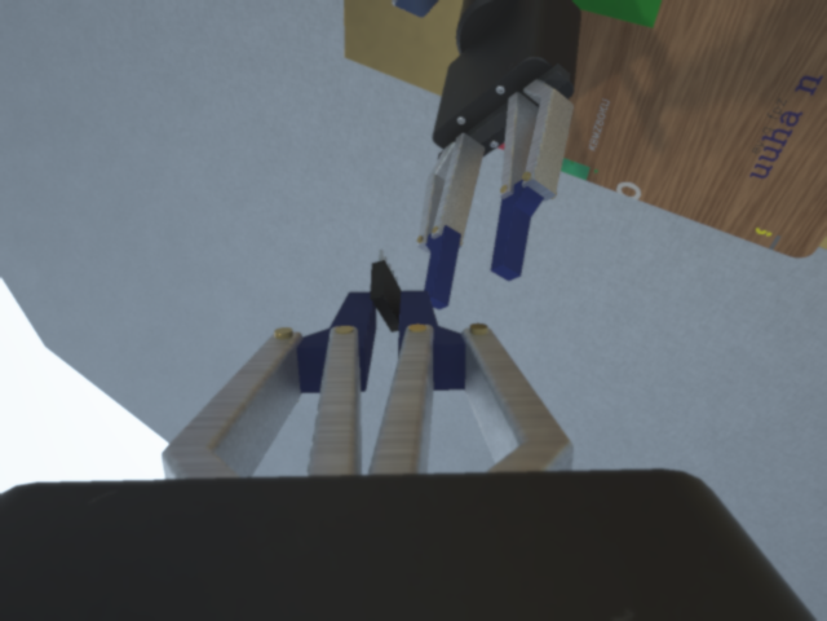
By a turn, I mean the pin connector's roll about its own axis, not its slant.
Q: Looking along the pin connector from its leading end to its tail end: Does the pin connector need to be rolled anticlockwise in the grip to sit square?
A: Yes

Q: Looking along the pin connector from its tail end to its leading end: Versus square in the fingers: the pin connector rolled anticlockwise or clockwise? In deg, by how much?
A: Anticlockwise, 18°

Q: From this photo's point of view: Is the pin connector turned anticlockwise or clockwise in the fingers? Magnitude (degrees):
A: Anticlockwise, 18°

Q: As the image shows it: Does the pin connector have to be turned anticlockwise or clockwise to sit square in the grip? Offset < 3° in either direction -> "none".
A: Clockwise
